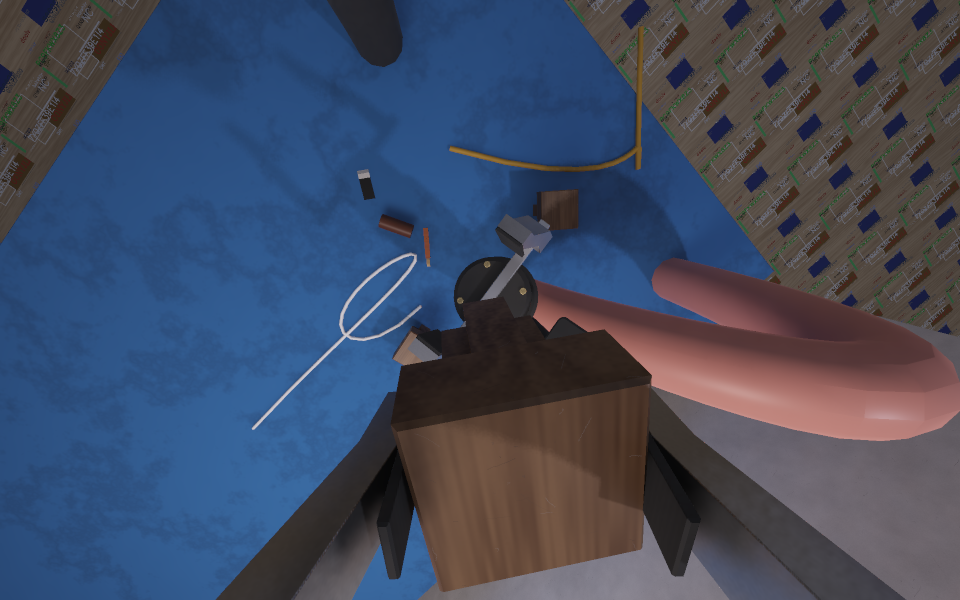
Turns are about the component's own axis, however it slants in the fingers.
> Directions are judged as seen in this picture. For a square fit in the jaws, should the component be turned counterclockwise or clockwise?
Clockwise
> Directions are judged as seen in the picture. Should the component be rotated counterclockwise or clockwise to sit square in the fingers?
Clockwise
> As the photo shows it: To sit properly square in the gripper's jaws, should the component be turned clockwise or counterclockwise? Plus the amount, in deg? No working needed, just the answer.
Clockwise, 6°
